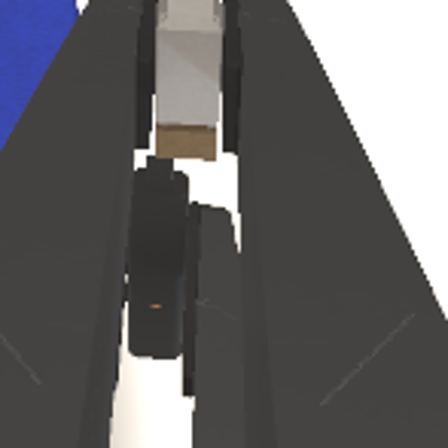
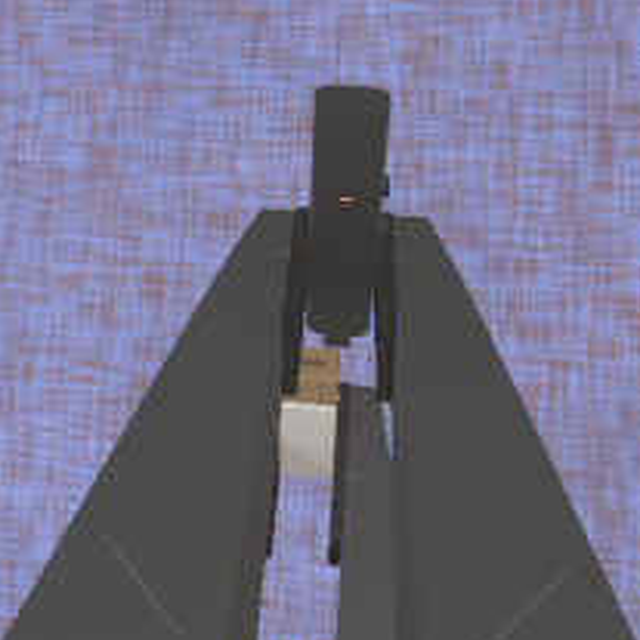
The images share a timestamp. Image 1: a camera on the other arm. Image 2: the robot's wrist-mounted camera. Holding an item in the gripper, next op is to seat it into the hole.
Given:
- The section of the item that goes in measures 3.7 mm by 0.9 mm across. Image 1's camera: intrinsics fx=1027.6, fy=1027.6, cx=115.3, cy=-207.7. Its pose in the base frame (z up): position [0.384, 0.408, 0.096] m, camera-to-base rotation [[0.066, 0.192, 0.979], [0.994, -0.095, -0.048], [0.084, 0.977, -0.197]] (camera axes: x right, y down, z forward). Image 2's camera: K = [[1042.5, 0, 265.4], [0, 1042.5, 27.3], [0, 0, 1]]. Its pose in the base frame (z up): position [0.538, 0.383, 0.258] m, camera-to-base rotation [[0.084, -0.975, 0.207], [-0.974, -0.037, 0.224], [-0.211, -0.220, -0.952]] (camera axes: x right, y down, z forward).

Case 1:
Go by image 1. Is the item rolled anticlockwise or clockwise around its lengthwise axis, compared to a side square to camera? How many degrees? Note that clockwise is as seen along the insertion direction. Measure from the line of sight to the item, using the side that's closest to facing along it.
Hard to tell from this view: probably between 9.0° clockwise and 23.0° anticlockwise. A closer look or another angle would help.
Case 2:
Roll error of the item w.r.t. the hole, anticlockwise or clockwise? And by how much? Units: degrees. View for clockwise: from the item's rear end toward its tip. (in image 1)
Can't tell exactly from this view: probably between 12.0° clockwise and 19.0° anticlockwise. A closer look or another angle would help.
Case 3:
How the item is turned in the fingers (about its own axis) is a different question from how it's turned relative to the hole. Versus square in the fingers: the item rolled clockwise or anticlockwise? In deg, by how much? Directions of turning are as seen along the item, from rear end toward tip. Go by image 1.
Hard to tell from this view: somewhere between 19.0° clockwise and 12.0° anticlockwise. A closer look or another angle would help.
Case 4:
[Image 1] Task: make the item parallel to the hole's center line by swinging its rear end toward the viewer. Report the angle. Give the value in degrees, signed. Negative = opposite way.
-0.7
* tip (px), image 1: [159, 157]
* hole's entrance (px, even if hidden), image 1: [186, 145]
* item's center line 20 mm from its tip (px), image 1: [157, 253]
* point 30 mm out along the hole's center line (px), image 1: [182, 286]
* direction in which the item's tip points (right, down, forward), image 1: [0.00, -0.86, -0.51]
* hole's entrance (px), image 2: [309, 361]
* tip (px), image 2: [336, 344]
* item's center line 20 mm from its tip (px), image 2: [343, 240]
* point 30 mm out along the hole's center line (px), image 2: [313, 198]
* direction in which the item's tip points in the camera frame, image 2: [0.00, 0.81, 0.59]
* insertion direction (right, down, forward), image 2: [0.01, 0.81, 0.58]
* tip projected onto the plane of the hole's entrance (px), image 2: [335, 360]
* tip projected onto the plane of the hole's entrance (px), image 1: [160, 141]
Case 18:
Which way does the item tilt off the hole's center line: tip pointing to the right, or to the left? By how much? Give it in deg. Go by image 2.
0.6° left
